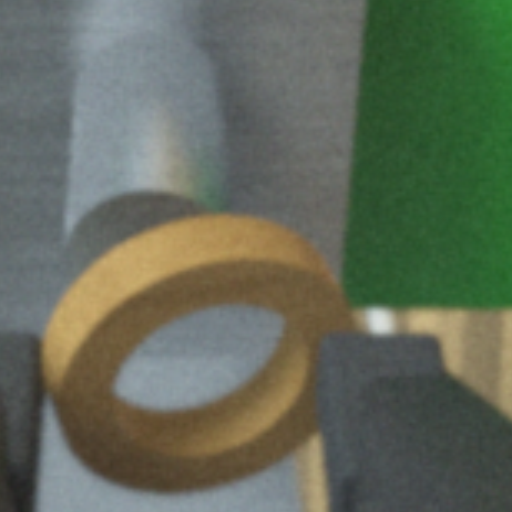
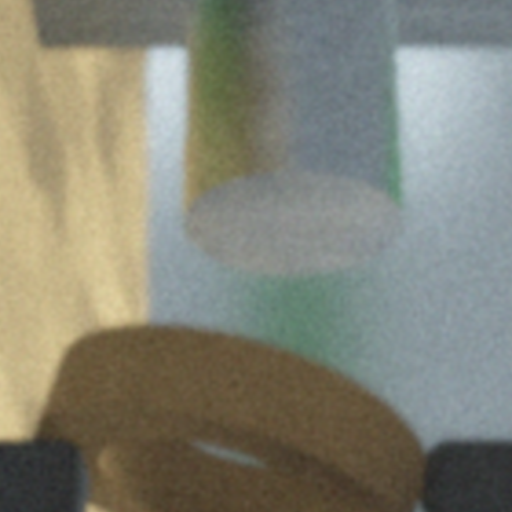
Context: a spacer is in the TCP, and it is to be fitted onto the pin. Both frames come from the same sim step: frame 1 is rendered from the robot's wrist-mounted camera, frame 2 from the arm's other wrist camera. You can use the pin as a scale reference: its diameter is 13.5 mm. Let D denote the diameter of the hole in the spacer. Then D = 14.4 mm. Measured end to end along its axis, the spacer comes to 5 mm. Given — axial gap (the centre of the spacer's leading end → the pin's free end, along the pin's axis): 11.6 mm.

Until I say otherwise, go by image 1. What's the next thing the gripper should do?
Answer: Tilt the spacer's back end 16 degrees left, pivoting on its leading end. Shift the spacer 3.1 mm left and 1.8 mm away from the camera. Then slide it straight on.

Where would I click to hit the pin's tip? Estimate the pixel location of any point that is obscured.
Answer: (149, 259)

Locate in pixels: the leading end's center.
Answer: (190, 336)

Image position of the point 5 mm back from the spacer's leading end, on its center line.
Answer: (210, 381)

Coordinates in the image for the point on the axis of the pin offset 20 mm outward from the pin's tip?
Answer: (148, 433)

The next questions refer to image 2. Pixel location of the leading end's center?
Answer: (242, 415)

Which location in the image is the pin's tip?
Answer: (293, 225)

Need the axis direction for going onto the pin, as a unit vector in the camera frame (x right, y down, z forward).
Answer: [0.00, -0.90, 0.44]

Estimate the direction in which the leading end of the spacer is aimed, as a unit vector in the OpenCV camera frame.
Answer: [0.27, -0.85, 0.45]

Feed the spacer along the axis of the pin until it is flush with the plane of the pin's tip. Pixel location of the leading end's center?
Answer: (243, 239)

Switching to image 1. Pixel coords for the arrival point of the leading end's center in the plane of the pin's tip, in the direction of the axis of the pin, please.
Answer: (188, 240)
